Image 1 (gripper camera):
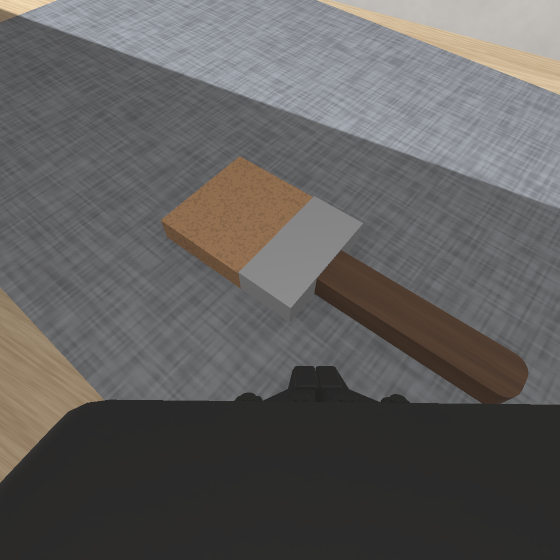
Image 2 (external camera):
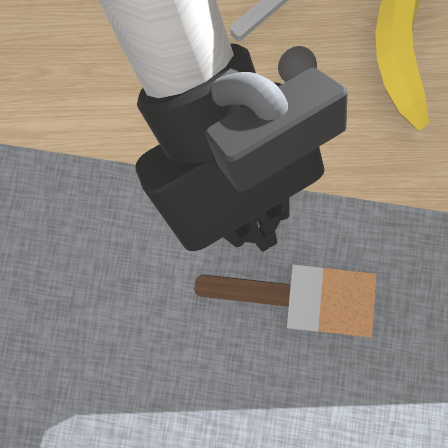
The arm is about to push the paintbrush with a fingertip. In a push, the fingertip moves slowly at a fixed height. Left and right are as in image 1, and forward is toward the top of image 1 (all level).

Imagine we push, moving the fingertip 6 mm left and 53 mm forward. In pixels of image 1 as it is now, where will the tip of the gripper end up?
[294, 262]

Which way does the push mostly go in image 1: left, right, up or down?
up

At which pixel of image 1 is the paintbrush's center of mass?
[308, 259]

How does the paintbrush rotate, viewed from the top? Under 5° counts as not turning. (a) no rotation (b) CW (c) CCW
b
